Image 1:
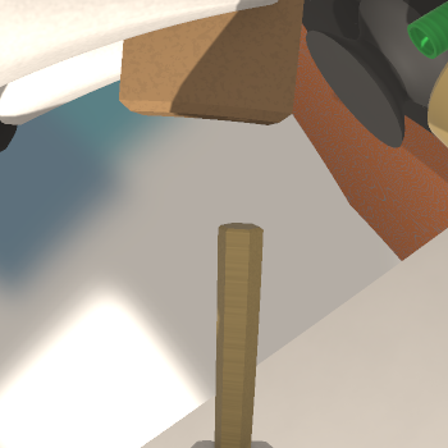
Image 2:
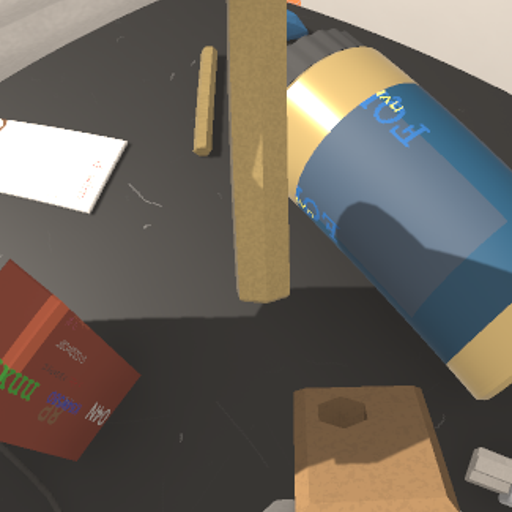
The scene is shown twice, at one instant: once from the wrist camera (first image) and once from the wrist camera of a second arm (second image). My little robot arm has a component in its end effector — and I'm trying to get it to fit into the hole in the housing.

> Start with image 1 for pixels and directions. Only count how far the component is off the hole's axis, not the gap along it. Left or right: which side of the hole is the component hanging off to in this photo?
right
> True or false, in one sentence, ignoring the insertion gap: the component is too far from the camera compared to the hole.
False, it is not too far from the camera.
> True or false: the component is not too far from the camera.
True
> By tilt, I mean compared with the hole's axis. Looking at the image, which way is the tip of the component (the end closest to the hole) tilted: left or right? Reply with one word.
left
